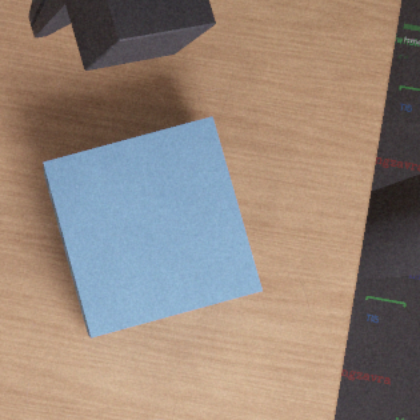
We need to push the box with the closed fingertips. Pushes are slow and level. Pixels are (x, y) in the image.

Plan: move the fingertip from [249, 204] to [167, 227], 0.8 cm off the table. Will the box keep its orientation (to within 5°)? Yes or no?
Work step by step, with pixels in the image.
In the image, it goes mostly left.
The center of mass is at [148, 229]. Projected to the push's height, it's at [144, 232].
The push's line passes through the center of mass.
Pushing left, through the center of mass, slides it with almost no turn.
Answer: Yes
